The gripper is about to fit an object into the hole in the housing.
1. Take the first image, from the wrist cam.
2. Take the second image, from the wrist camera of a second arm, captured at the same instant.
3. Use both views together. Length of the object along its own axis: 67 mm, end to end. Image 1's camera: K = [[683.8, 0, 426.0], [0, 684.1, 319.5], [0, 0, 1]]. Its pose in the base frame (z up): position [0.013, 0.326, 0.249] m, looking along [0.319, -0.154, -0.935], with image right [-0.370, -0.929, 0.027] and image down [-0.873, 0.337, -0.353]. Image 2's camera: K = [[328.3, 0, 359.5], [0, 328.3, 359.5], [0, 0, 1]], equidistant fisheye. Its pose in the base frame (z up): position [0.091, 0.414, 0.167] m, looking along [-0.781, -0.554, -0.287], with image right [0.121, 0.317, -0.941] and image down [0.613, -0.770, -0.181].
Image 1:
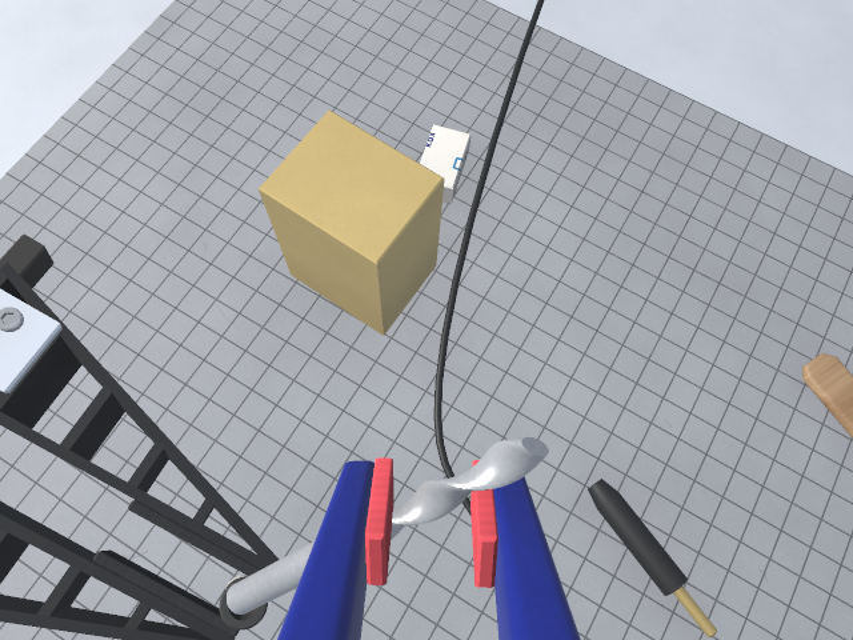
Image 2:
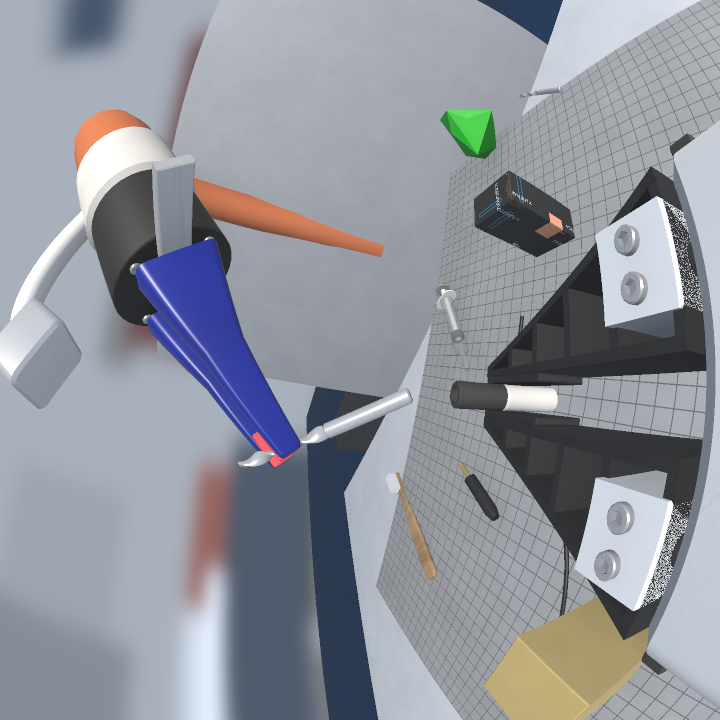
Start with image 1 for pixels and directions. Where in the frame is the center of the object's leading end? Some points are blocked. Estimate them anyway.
(238, 599)
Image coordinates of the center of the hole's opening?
(243, 604)
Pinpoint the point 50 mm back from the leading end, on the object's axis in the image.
(435, 497)
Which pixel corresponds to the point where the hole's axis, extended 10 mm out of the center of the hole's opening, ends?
(243, 607)
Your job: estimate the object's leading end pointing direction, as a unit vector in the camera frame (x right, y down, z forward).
[-0.68, 0.49, 0.55]
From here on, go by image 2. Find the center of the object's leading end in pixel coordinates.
(410, 394)
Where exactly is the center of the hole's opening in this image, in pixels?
(454, 394)
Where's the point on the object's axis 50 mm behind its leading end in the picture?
(278, 450)
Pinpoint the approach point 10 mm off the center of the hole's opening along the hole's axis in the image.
(426, 392)
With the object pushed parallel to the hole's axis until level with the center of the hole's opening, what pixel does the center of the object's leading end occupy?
(456, 397)
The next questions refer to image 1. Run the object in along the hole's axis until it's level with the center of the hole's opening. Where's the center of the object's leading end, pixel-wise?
(238, 594)
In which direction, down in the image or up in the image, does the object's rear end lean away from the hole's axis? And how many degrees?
up, 17°
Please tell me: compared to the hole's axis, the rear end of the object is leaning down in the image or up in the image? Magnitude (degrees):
up, 17°
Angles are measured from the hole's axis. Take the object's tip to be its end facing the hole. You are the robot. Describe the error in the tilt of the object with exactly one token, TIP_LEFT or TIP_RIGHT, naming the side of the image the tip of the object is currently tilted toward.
TIP_LEFT
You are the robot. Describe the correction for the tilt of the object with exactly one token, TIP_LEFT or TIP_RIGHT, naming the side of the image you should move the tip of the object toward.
TIP_RIGHT
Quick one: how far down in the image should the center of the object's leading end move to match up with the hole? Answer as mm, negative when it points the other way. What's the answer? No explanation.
1.7
